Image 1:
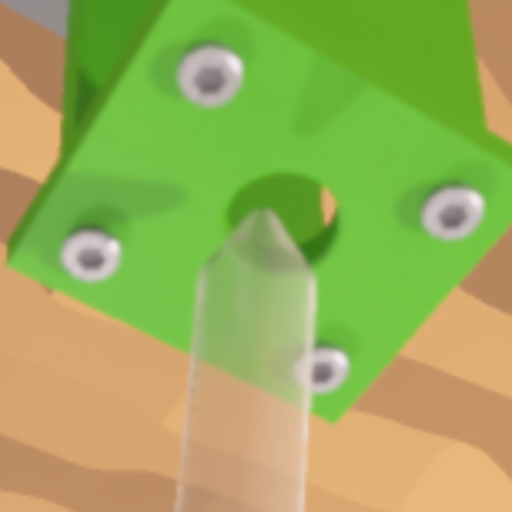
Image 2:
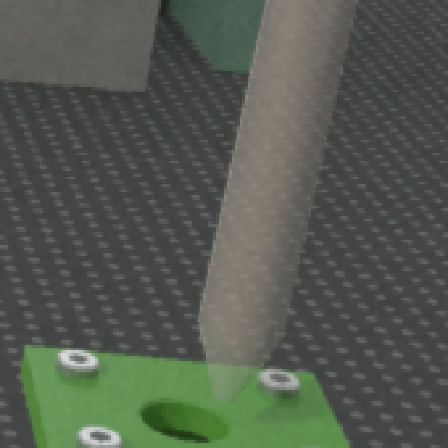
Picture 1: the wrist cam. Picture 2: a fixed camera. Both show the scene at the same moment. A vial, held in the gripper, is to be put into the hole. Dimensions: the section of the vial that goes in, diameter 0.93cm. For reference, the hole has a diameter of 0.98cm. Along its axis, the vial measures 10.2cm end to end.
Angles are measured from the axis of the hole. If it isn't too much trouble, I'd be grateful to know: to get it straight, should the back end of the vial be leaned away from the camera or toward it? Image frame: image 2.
Toward

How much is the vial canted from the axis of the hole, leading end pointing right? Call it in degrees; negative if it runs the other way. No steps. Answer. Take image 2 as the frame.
-1

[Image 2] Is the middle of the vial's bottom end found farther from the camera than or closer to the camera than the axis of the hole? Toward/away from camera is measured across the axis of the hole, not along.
closer

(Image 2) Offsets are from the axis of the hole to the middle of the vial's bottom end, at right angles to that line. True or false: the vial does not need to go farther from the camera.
False

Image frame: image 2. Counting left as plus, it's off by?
-3.8 mm

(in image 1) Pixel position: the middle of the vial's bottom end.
(261, 220)

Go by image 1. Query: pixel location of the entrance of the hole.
(281, 226)

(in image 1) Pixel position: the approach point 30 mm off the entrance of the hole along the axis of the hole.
(292, 472)

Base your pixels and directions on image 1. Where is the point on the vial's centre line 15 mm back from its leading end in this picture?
(252, 346)

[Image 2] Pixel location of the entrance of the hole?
(185, 419)

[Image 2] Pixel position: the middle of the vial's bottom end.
(224, 398)

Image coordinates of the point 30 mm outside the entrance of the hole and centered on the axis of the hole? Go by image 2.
(231, 171)

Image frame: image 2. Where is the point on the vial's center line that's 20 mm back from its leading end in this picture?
(261, 228)

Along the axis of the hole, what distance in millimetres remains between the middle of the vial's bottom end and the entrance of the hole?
4.1 mm

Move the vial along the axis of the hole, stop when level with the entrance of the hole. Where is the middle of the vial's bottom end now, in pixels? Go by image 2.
(218, 431)

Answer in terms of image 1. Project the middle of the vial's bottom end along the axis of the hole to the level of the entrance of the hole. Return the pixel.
(260, 190)
